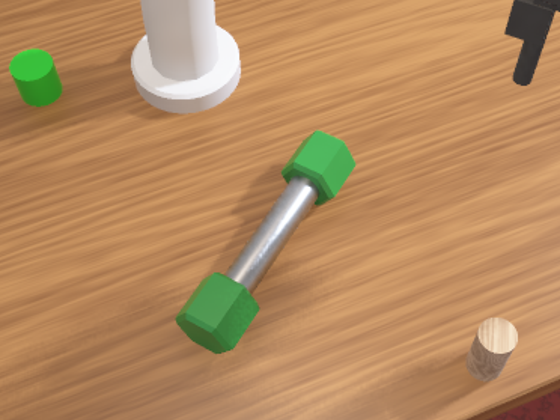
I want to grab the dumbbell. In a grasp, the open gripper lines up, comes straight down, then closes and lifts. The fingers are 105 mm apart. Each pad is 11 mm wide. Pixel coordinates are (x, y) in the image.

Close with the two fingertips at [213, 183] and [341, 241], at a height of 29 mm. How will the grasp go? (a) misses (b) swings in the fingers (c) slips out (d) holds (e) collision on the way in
c
